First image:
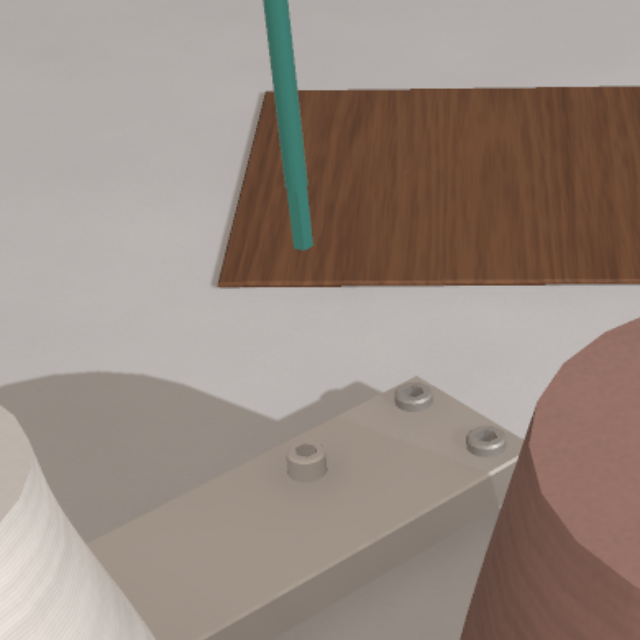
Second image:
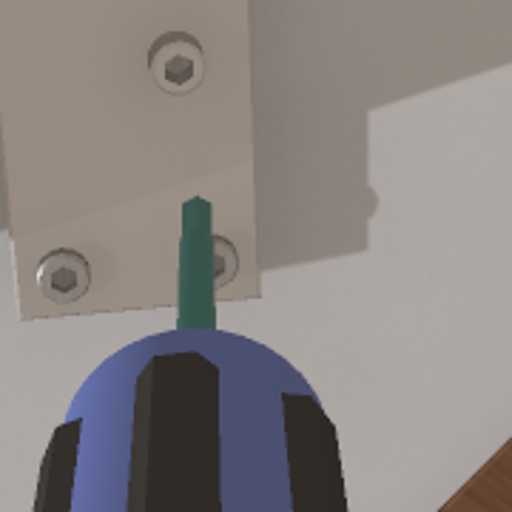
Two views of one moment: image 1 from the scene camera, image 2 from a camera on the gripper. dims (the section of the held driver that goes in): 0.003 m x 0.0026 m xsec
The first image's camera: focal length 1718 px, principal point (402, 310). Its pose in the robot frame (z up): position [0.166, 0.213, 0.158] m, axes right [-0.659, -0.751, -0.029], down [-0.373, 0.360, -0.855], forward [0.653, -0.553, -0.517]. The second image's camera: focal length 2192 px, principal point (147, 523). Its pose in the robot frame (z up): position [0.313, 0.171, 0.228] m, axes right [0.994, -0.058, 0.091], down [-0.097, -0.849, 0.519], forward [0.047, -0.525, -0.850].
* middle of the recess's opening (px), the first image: (305, 450)
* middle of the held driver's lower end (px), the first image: (303, 244)
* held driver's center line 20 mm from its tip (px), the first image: (289, 121)
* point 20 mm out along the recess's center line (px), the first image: (297, 334)
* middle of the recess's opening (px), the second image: (179, 70)
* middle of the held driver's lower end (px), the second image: (196, 211)
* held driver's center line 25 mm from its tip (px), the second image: (196, 302)
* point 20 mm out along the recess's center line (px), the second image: (200, 141)
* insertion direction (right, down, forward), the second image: [-0.09, -0.52, 0.85]
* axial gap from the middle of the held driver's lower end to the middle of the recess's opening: 35 mm
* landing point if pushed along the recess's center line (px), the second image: (159, 76)
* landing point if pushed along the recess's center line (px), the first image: (317, 454)

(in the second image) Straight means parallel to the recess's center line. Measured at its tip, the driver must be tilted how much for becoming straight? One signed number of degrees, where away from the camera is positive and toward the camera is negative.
-8°

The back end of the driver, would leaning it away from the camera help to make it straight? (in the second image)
Yes

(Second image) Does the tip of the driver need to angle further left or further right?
Further left

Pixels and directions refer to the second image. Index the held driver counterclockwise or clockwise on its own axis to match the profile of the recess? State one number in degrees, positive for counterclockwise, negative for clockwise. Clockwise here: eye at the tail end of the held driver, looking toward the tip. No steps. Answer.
3

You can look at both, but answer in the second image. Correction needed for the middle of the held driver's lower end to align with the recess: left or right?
right

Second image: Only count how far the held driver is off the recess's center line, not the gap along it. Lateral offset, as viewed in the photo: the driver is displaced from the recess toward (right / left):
Left
